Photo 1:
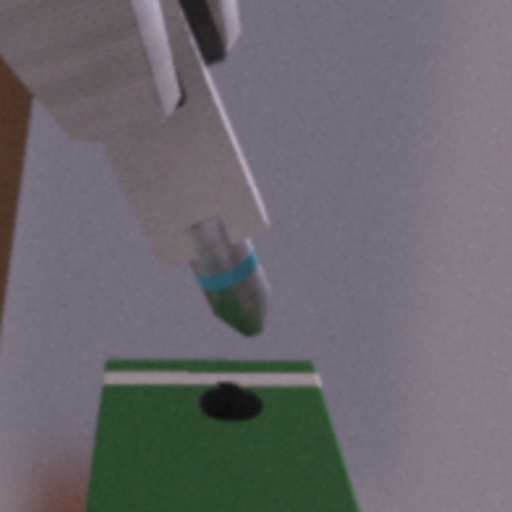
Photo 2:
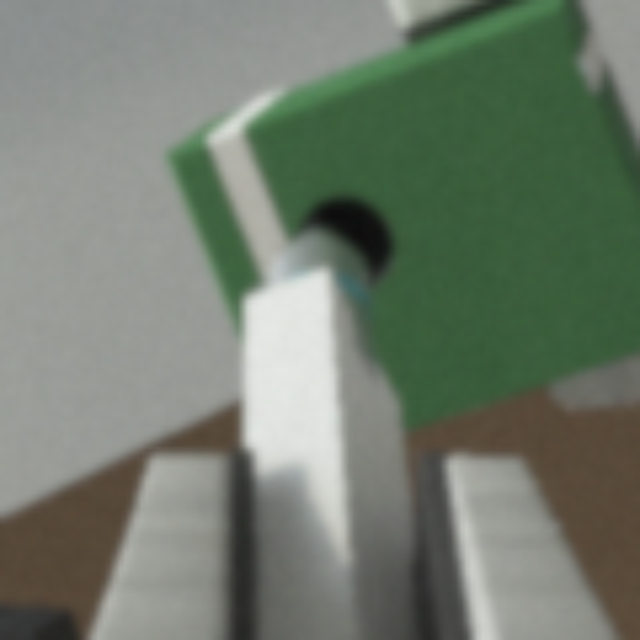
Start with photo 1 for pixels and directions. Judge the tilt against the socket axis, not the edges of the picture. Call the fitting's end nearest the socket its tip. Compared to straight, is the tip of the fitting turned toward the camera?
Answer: No

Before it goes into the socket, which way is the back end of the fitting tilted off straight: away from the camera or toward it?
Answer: The back end is tilted 6° toward the camera.

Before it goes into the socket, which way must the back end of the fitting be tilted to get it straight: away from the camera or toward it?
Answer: The back end must be tilted 6° away from the camera.

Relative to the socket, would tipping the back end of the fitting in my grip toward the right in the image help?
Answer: Yes

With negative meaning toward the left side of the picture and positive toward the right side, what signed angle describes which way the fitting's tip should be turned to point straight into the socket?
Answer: -23°

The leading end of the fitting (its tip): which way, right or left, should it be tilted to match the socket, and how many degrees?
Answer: Left, 23°

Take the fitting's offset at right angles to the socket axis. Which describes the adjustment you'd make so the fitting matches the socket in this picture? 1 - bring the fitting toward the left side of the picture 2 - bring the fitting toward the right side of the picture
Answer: 1

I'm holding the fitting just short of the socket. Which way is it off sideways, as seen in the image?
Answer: Right.
